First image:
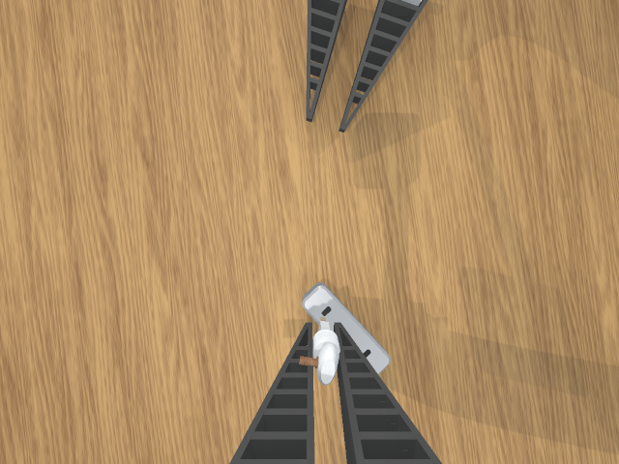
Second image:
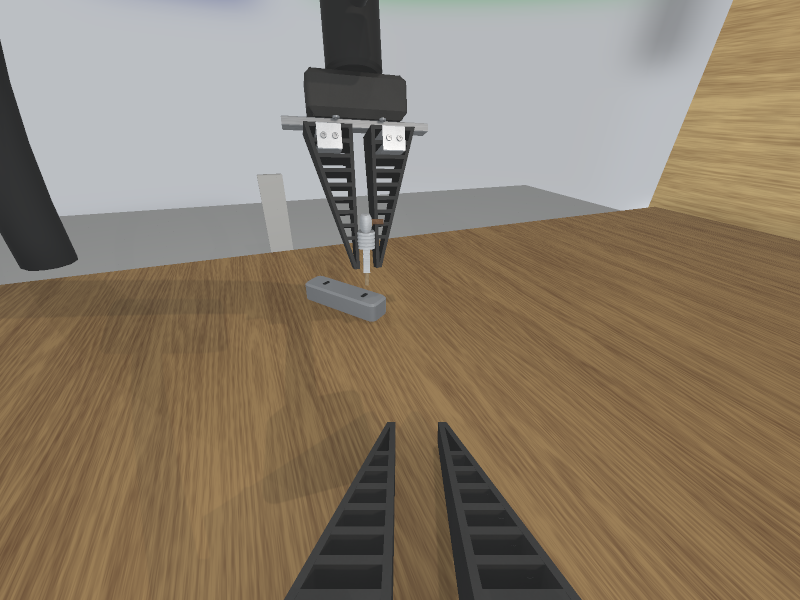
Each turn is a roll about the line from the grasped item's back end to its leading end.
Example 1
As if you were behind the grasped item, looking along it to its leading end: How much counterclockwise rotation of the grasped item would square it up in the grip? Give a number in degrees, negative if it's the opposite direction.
10

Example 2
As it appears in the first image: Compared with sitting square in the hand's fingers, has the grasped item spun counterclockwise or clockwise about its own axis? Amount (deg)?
10 deg clockwise

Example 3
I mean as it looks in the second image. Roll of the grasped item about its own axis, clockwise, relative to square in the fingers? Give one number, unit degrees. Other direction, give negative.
10
